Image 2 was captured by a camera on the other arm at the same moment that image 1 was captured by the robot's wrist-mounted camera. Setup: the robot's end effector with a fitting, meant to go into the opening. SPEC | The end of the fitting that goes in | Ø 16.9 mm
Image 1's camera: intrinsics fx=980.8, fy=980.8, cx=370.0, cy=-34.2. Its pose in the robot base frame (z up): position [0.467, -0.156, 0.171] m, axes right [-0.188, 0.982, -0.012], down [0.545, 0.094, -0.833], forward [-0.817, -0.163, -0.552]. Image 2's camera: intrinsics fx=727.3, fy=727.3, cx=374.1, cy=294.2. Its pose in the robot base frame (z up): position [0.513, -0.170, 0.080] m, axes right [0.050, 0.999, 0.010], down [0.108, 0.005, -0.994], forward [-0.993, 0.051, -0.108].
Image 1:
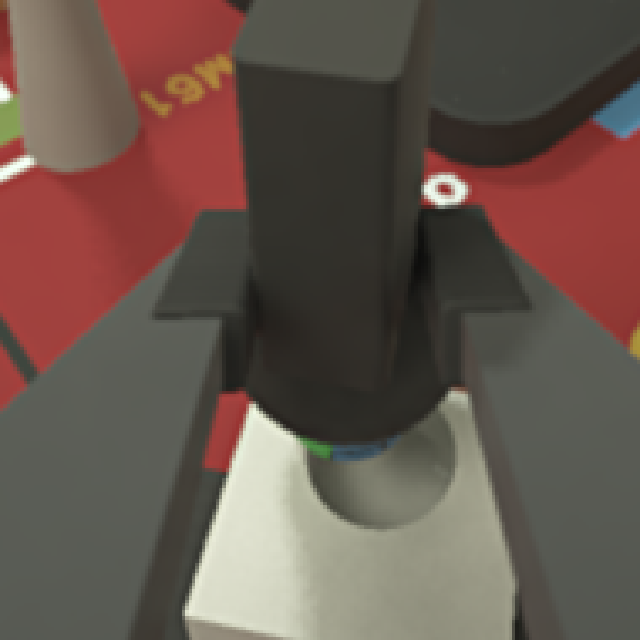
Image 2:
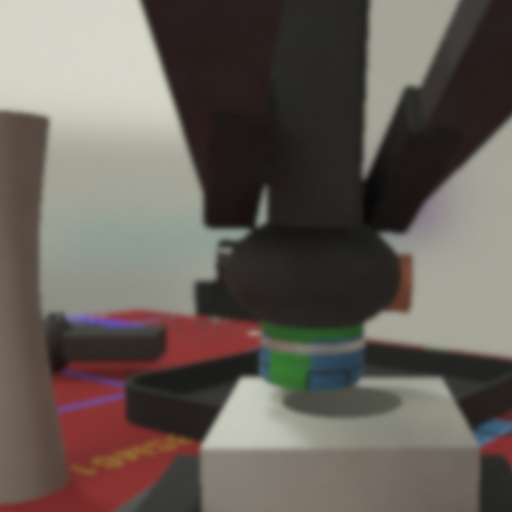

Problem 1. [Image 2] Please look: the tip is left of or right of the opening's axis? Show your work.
Tip at (311, 377), opening at (342, 400)
Gap along the axis ≈ 2.7 mm
Pushed straight in, it lands at (311, 393)
Its miss has a component of 30.8 px left
Scale that way ≈ 6.17 px/mm
Offset = 30.8 / 6.17 = 5.0 mm
Answer: Left
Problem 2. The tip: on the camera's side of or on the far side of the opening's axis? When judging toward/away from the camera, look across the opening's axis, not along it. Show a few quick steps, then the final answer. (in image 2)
Image 2: tip at (311, 377), opening at (342, 400)
Image 1: tip at (348, 400), opening at (380, 451)
Let g be the gap along the axis, d the offset away from image 2's camera, and s the offset to the right in image 2
s ≈ -5.0 mm
In image 2 it looks 3.8 mm out along the axis: 0.96 g + 0.27 d + 0.01 s = 3.8
In image 1 it looks 5.9 mm out along the axis: 0.49 g + 0.86 d - 0.16 s = 5.9
Solving: g = 2.8 mm, d = 4.3 mm
Answer: Far side
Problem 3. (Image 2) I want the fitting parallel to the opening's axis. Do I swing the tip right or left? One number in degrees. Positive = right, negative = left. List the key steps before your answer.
Tip at (311, 377)
50 mm back along its center line: (321, 63)
If it were straight, that would be at (312, 64)
The difference has a component of 9.4 px right
At about 6.45 px/mm, that's 9.4 / 6.45 = 1.5 mm
Its rear end leans asin(1.5 / 50) = 2° that way, so its tip points left
Answer: 2
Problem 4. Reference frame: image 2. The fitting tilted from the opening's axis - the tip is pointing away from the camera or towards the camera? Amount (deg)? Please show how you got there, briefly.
If it were straight, the fitting would be seen about 76° from end-on
It's seen about 75° from end-on
Its rear end leans 76 - 75 = 1° towards the camera, so its tip points away from the camera
Answer: Away, 1°
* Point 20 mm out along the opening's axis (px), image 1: (379, 356)
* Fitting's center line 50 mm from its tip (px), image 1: (347, 127)
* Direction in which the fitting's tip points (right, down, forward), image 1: [-0.01, 0.81, 0.59]
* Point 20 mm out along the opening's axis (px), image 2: (343, 276)
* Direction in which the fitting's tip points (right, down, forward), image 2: [-0.04, 0.99, 0.15]
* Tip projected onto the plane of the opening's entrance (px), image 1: (348, 412)
